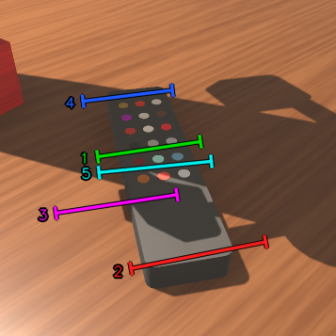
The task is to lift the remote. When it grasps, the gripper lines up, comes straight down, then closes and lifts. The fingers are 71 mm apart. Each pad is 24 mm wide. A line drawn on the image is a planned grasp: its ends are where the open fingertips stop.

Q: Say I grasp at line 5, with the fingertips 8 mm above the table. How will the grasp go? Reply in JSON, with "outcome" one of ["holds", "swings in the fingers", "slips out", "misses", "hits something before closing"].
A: {"outcome": "holds"}
